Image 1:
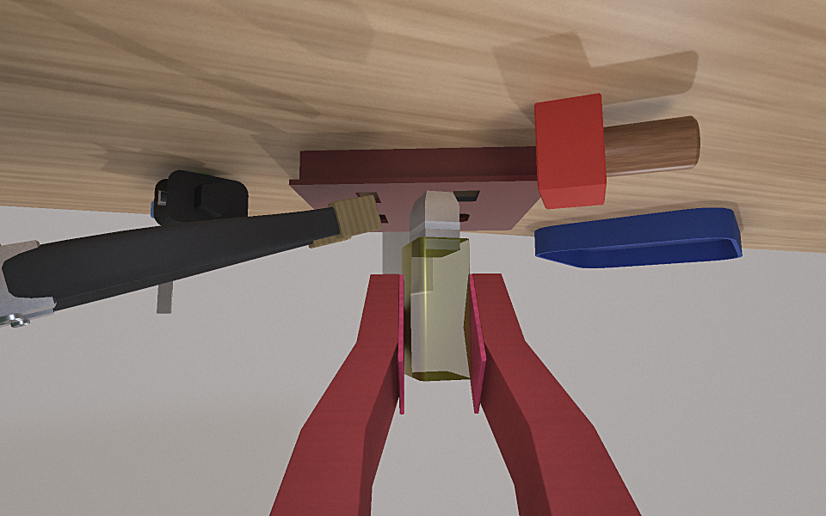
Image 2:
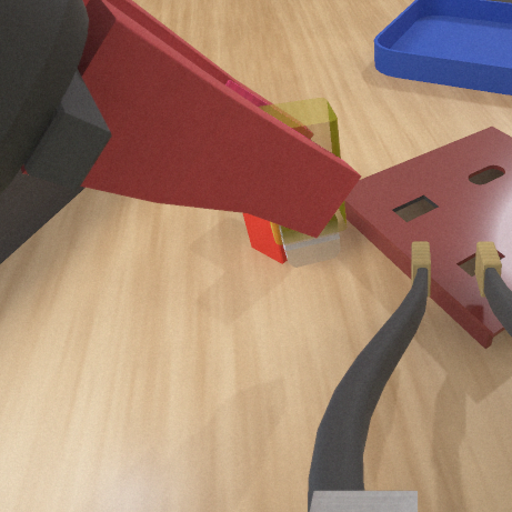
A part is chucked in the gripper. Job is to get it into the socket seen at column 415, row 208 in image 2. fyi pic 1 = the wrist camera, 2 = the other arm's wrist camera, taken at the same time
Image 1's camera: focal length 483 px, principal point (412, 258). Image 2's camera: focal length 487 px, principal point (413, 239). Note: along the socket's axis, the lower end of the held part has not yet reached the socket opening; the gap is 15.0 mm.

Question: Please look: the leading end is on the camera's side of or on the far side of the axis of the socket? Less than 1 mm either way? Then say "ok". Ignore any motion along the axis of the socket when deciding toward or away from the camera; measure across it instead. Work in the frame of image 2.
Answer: camera's side

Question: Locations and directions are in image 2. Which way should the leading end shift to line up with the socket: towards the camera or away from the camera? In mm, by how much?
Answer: away, 44 mm

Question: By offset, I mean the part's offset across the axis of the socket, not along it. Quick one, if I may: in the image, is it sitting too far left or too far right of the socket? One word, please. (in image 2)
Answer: left

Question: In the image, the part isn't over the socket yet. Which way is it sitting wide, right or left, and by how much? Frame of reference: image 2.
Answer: Left, 41 mm

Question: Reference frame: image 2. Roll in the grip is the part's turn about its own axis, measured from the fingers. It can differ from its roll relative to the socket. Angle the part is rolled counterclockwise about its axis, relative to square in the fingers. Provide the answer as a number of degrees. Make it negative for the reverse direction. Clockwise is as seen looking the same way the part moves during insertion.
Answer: -14

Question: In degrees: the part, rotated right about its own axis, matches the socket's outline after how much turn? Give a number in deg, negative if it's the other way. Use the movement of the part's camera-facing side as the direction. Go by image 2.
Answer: 17
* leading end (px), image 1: (432, 197)
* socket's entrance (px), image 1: (465, 196)
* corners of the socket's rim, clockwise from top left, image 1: (453, 190), (480, 190), (475, 201), (451, 201)
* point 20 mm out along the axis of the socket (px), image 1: (466, 242)
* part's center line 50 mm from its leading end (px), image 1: (435, 363)
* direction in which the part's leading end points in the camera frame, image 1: [-0.01, -0.99, 0.13]
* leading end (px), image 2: (312, 255)
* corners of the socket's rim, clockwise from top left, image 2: (391, 209), (423, 194), (439, 206), (406, 222)
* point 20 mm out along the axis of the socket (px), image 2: (416, 170)
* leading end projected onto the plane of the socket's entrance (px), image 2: (317, 285)
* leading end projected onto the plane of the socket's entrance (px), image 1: (432, 149)
